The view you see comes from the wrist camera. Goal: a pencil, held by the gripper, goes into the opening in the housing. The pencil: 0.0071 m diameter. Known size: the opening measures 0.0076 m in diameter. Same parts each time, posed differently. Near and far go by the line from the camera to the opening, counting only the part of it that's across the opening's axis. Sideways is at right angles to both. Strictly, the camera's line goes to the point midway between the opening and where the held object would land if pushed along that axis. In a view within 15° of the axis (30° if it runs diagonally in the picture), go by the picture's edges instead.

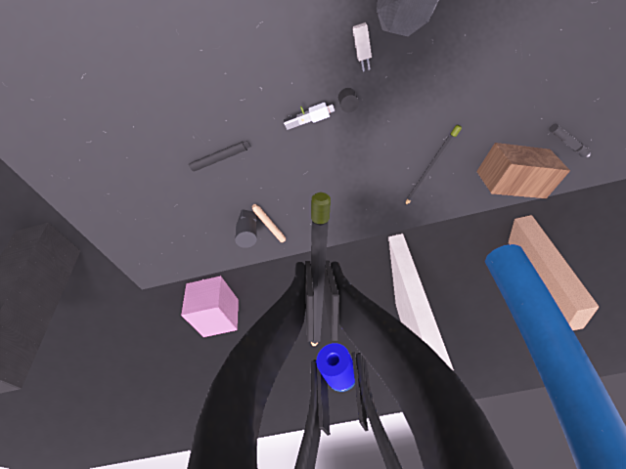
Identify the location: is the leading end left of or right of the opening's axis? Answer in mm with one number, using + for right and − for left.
-6
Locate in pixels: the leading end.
x=314, y=346
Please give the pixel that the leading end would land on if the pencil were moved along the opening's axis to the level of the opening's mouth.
x=323, y=361

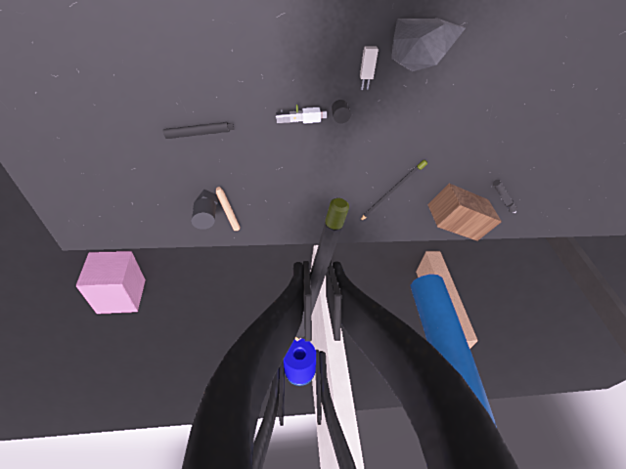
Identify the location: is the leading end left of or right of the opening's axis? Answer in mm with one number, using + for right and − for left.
-2
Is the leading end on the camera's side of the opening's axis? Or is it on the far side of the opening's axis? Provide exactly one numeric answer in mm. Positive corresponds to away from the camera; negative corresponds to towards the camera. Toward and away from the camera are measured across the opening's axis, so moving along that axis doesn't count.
-3
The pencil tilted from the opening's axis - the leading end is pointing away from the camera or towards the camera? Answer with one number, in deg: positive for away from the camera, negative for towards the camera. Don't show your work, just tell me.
3.4
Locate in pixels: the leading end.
x=296, y=340
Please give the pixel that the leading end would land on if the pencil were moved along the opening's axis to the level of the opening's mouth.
x=297, y=358

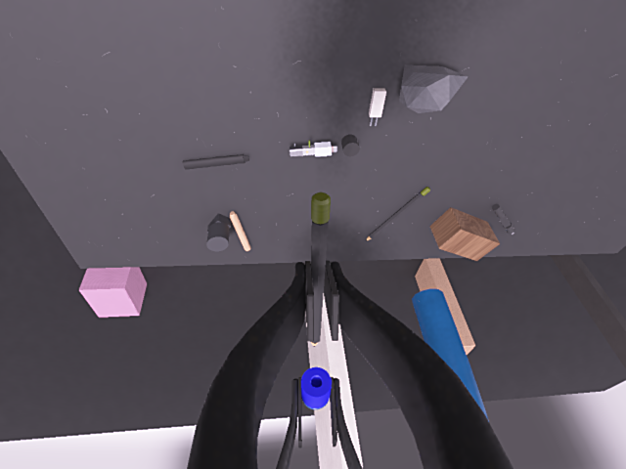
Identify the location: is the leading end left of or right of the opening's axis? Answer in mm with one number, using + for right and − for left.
-3
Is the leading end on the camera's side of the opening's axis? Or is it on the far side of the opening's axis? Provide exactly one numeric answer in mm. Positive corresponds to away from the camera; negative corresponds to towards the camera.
-3
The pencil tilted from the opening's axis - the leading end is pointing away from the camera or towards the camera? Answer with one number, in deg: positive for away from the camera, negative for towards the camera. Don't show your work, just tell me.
0.0
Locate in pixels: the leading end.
x=314, y=346
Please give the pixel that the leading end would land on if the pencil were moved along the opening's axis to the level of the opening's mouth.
x=312, y=385

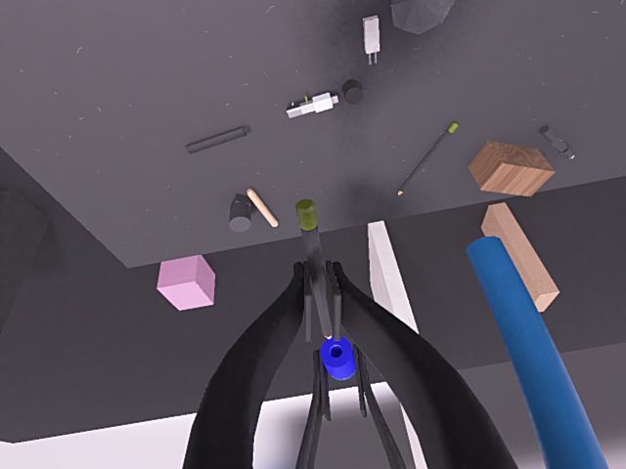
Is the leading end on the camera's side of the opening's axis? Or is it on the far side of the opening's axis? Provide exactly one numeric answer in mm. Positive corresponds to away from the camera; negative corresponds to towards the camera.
-3
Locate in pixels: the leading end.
x=329, y=338
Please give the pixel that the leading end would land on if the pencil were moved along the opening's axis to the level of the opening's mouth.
x=336, y=355

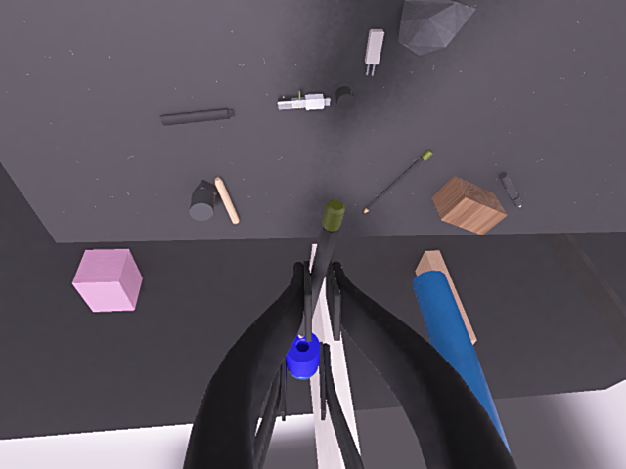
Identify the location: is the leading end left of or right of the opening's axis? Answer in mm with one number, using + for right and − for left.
-1
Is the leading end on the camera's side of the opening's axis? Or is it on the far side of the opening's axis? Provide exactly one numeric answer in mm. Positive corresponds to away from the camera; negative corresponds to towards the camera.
0
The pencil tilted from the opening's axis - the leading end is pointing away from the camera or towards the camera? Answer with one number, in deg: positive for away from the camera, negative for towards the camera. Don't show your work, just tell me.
4.6
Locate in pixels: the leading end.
x=300, y=338
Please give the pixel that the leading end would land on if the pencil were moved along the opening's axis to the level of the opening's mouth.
x=300, y=345

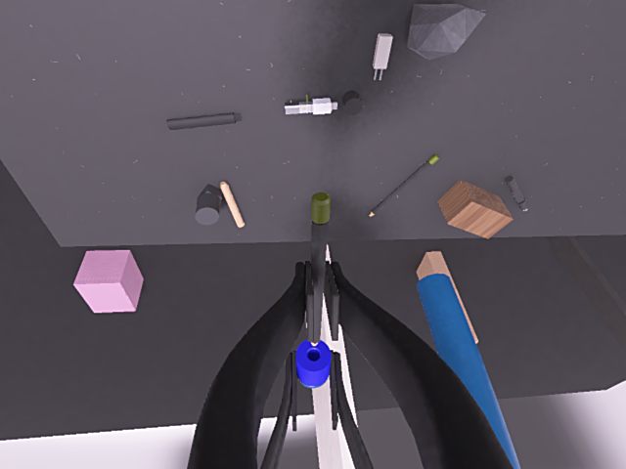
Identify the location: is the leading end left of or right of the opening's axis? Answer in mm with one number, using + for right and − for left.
0
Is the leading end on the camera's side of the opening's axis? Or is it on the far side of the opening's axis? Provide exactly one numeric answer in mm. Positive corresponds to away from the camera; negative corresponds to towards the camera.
0
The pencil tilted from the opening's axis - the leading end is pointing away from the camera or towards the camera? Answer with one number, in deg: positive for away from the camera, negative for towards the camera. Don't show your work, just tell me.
0.0
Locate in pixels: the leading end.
x=314, y=346
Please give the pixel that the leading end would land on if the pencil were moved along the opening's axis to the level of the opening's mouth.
x=313, y=354
